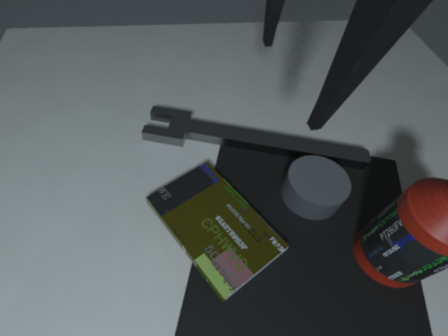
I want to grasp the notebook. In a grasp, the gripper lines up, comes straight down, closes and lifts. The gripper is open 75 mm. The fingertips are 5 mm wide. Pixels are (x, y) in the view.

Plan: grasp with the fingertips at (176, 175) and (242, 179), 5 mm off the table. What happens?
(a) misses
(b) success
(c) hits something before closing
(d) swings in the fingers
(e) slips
e
